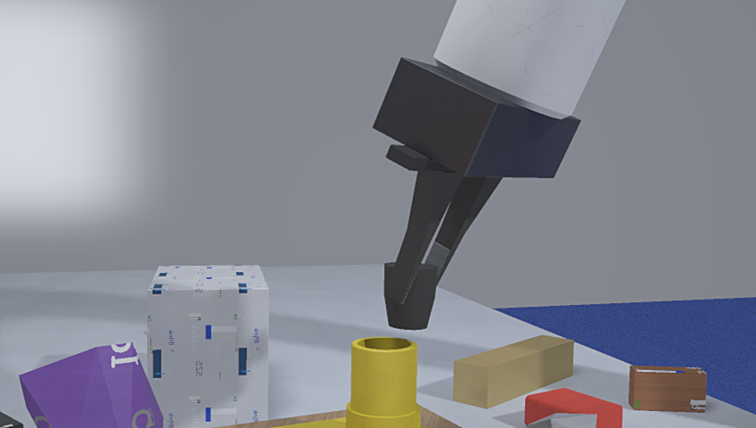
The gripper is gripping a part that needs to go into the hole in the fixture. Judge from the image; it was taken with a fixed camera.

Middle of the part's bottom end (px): [407, 326]
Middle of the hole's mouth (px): [384, 343]
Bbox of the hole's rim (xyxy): [357, 337, 411, 349]
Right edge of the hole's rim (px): [411, 344]
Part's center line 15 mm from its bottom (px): [409, 295]
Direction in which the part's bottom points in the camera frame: [-0.05, 1.00, 0.07]
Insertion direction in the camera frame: [-0.02, 1.00, 0.07]
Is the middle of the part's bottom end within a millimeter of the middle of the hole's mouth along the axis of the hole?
No
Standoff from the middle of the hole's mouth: 7.0 mm
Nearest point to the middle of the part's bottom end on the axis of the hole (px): [384, 328]
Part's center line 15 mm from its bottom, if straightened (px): [408, 295]
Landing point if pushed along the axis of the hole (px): [407, 340]
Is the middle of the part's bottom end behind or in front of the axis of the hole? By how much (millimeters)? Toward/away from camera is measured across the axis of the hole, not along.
Behind, 7.9 mm
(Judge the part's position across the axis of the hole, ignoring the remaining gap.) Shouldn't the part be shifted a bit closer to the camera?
Yes
